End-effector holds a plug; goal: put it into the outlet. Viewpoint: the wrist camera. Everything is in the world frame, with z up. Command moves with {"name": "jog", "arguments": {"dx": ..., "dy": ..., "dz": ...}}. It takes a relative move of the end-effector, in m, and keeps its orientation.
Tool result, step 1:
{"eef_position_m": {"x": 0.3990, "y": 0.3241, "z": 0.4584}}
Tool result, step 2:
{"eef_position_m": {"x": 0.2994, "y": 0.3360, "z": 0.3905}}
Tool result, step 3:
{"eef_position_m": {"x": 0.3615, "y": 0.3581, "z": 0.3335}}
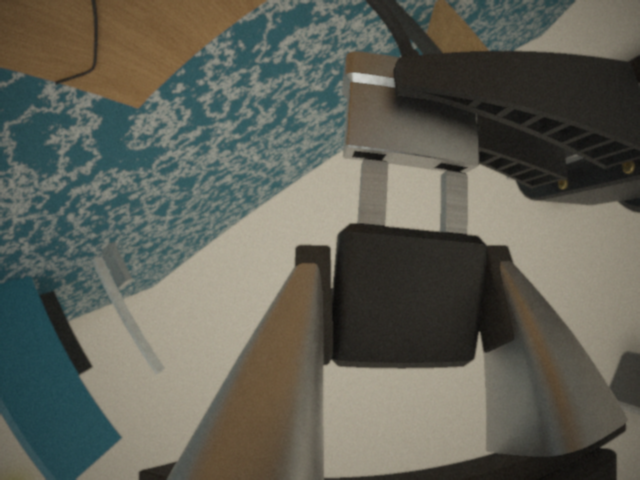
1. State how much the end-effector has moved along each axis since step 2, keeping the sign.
{"x": 0.0621, "y": 0.0221, "z": -0.0570}
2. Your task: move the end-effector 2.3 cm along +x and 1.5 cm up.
{"name": "jog", "arguments": {"dx": 0.0230, "dy": 0.0000, "dz": 0.0150}}
